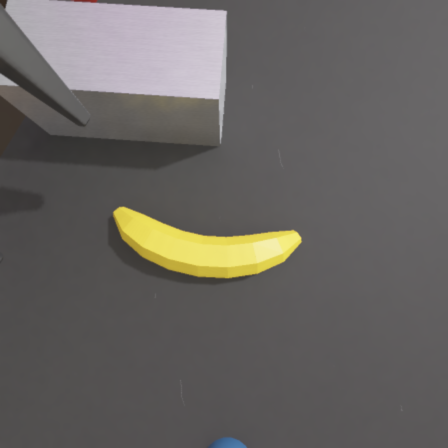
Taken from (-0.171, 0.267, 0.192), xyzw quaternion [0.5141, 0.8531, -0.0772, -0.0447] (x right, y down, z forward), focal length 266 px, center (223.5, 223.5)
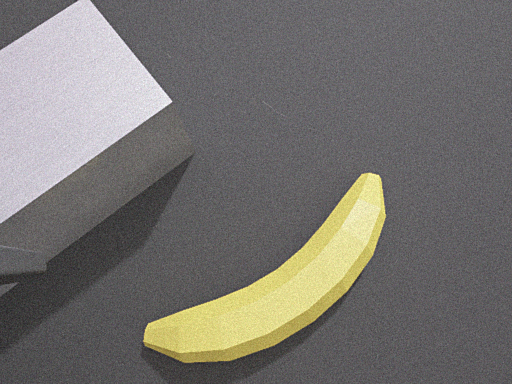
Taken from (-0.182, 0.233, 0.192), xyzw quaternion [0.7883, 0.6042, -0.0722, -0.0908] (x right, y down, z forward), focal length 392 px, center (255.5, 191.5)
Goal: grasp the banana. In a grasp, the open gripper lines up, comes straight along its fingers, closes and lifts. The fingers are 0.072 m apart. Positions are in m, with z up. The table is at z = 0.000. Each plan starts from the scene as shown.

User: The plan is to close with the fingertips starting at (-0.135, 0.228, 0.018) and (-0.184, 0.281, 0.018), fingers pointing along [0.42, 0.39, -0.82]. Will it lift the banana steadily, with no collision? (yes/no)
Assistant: no

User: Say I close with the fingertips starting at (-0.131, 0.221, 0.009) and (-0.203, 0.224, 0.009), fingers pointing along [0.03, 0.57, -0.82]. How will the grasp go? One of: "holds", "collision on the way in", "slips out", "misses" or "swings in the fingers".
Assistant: holds

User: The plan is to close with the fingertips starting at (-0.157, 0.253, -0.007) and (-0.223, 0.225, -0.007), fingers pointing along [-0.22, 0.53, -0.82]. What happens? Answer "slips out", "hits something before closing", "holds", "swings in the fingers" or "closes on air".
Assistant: hits something before closing
